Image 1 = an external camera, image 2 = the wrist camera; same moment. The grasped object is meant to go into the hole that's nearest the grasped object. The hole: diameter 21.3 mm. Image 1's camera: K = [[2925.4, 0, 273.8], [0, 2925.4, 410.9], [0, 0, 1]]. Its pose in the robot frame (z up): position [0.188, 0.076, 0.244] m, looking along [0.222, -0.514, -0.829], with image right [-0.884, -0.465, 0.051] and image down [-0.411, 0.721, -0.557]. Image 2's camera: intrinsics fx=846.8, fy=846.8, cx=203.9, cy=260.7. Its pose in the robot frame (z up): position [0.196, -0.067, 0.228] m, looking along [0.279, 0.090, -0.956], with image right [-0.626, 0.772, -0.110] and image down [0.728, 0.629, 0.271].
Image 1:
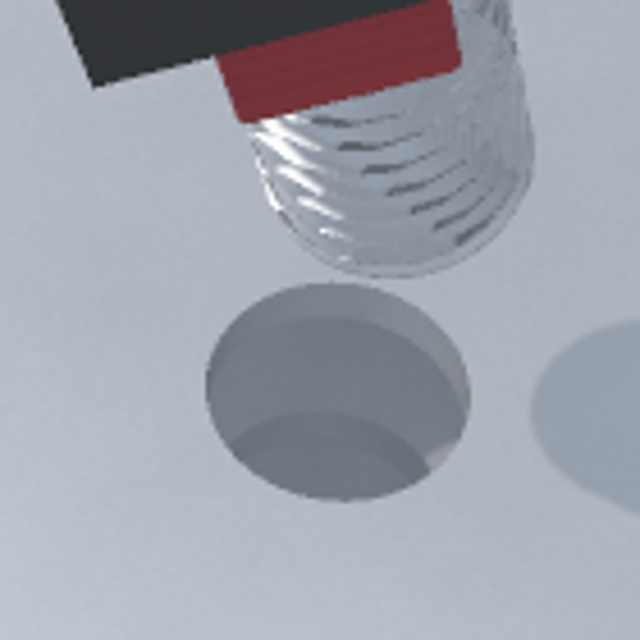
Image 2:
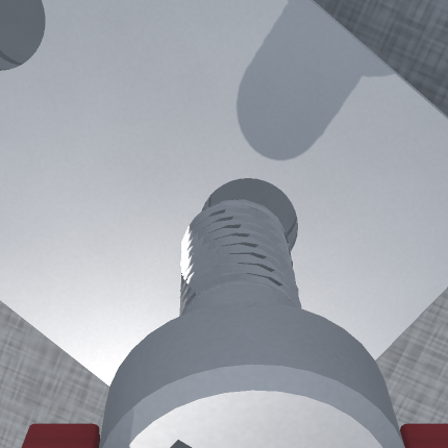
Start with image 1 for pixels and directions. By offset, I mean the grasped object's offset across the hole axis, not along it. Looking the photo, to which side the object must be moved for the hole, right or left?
Left

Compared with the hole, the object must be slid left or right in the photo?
Left

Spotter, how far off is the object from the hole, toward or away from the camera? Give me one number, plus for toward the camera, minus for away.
-2 mm

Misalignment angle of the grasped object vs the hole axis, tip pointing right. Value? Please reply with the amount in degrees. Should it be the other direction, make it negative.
11.1

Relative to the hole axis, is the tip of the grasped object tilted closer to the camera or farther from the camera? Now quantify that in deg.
10.3° farther

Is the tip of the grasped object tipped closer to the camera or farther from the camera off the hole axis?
Farther
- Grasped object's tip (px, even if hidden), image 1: [400, 165]
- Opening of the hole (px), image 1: [338, 389]
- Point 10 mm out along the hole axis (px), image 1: [347, 316]
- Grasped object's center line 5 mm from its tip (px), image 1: [392, 131]
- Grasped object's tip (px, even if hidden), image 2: [235, 245]
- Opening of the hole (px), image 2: [248, 226]
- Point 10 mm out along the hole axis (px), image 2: [245, 238]
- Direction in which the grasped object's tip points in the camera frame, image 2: [0.00, -0.49, 0.87]
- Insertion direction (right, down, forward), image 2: [0.11, -0.27, 0.96]
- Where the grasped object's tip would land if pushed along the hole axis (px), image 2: [244, 213]
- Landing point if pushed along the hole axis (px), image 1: [371, 376]

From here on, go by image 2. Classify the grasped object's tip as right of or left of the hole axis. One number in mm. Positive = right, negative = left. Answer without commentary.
-1

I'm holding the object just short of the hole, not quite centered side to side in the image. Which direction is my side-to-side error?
Leftward.
